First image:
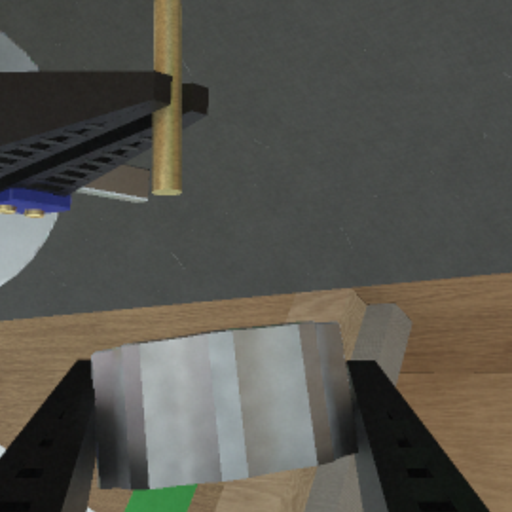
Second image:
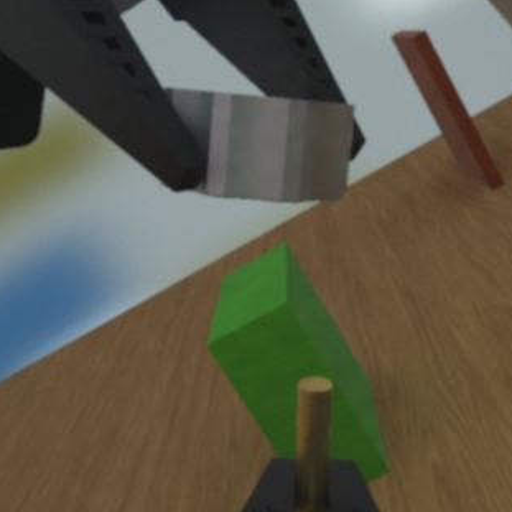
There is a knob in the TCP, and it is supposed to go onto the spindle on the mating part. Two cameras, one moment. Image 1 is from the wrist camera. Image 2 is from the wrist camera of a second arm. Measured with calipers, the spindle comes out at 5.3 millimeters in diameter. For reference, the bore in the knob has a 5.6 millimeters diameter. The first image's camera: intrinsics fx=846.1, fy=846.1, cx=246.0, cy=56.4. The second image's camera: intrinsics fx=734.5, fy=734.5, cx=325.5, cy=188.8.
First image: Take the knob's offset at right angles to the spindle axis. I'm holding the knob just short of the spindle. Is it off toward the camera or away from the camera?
It's off toward the camera.
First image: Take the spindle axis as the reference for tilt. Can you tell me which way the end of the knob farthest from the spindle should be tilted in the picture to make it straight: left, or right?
Left
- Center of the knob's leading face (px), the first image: (216, 338)
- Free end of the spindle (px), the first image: (166, 192)
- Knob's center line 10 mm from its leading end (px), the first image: (224, 415)
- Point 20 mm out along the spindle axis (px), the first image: (166, 309)
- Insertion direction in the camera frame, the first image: [-0.03, -0.93, 0.37]
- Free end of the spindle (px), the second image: (315, 384)
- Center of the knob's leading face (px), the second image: (253, 187)
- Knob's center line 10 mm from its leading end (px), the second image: (257, 132)
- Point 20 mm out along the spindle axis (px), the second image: (319, 260)
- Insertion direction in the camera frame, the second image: [-0.03, 0.98, 0.19]
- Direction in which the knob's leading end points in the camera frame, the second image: [-0.09, 0.99, 0.12]
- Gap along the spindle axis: 26.4 mm
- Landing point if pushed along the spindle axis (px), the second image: (251, 326)
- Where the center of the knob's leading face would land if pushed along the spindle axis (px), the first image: (213, 154)
